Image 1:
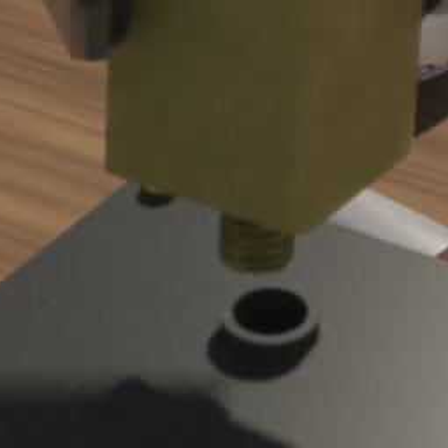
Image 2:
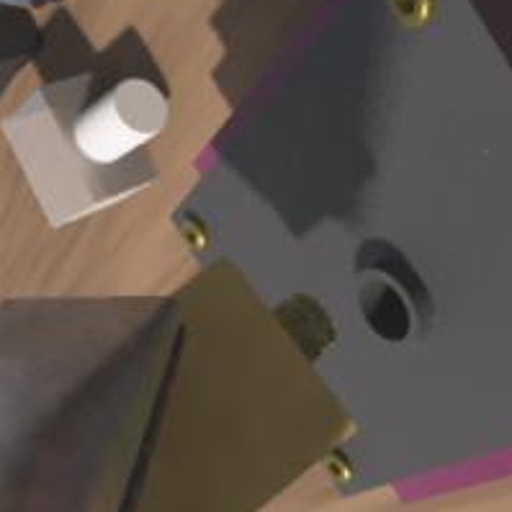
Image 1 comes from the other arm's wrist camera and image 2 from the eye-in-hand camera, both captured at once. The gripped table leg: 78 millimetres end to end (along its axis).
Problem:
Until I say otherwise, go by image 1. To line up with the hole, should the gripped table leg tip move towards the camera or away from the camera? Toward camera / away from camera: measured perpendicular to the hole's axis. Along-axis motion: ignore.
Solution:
away
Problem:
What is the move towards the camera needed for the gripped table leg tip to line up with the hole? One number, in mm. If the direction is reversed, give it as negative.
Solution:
-3.2
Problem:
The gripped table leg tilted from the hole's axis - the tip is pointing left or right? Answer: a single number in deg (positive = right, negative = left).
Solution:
-3
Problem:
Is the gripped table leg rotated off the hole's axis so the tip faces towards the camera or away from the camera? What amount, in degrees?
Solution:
towards, 6 deg
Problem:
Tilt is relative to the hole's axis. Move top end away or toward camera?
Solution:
toward
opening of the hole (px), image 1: (270, 311)
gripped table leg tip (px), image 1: (255, 257)
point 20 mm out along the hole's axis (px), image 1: (270, 151)
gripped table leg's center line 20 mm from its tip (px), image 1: (265, 66)
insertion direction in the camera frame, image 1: [0.05, 0.66, 0.75]
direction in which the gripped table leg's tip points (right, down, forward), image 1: [-0.01, 0.74, 0.68]
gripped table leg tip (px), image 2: (312, 320)
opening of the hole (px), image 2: (383, 310)
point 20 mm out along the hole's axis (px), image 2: (263, 385)
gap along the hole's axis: 9.6 mm
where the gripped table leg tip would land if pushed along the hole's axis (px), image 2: (367, 287)
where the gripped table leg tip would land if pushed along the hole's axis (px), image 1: (256, 329)
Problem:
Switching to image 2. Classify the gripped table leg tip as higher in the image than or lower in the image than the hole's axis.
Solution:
higher
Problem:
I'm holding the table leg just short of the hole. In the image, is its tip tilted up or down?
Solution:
Up
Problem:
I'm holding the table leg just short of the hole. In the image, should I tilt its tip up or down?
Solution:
Down
